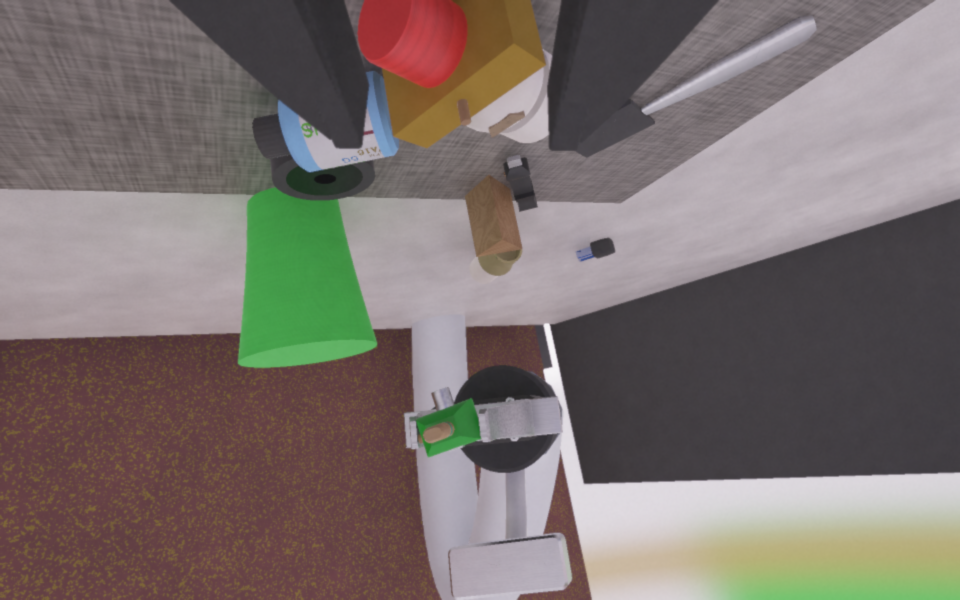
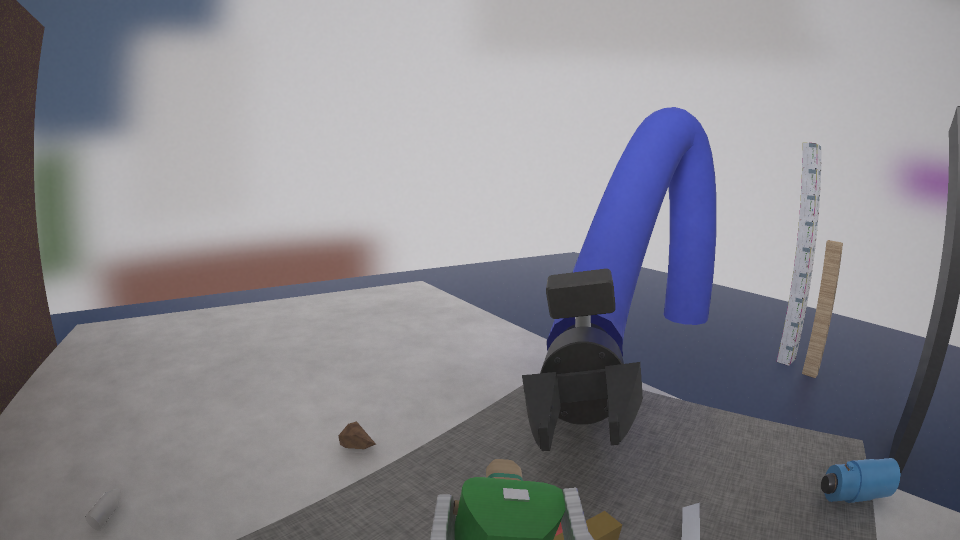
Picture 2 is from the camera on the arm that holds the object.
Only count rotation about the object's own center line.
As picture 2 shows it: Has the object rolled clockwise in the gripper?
yes
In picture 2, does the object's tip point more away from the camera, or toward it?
away
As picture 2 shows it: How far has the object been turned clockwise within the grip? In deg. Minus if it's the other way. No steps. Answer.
13
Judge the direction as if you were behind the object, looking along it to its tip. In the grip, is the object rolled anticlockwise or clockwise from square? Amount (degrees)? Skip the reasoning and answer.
13° clockwise
